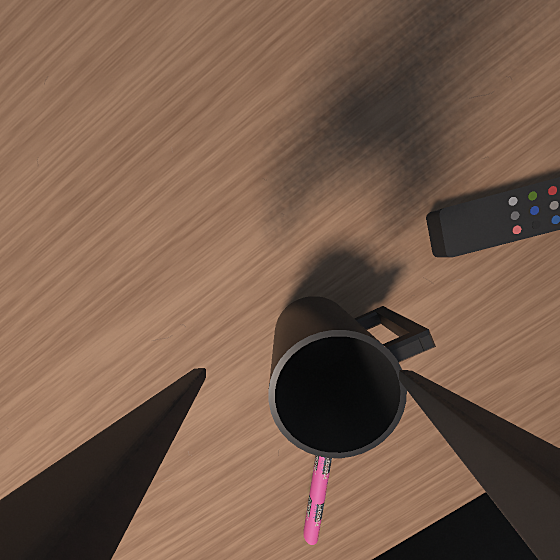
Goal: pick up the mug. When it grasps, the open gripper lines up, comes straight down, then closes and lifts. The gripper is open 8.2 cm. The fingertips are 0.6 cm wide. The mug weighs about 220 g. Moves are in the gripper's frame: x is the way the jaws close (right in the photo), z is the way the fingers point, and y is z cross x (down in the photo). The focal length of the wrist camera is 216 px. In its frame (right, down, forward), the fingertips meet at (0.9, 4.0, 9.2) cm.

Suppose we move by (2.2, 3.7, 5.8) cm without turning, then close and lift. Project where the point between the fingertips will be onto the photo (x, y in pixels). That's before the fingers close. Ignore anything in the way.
(324, 379)

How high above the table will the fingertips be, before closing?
5.9 cm

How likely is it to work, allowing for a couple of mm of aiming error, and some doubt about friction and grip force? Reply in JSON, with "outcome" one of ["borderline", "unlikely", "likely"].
{"outcome": "likely"}

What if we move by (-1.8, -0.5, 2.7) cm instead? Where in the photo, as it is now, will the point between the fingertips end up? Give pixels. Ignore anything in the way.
(264, 338)

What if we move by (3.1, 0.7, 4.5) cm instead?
(343, 346)

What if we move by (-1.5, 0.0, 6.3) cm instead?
(273, 325)

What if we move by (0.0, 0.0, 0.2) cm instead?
(301, 371)
